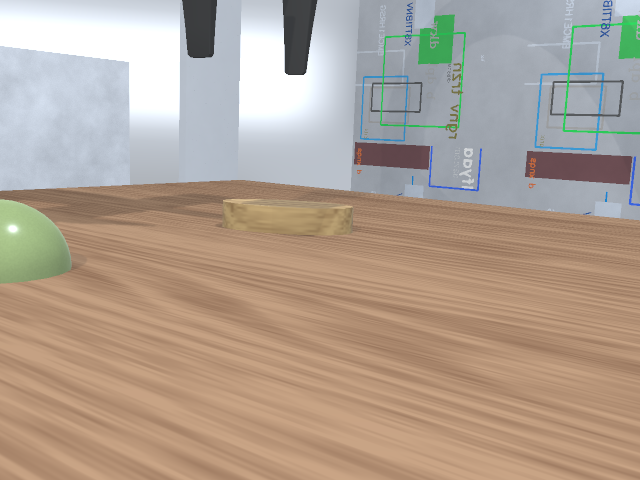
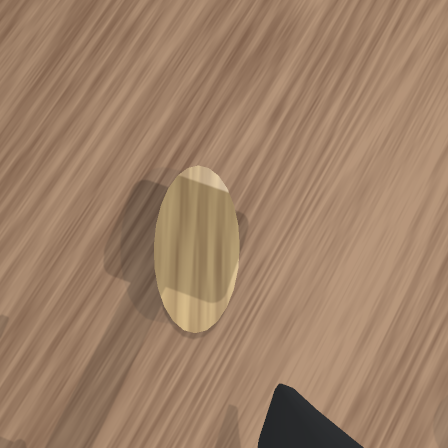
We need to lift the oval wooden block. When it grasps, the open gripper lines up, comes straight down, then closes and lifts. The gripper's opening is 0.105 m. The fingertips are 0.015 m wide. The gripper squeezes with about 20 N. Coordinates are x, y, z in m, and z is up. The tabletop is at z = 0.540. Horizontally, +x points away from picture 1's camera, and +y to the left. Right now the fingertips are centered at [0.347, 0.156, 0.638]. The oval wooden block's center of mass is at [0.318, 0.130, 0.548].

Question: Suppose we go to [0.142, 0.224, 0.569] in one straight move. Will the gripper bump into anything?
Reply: No
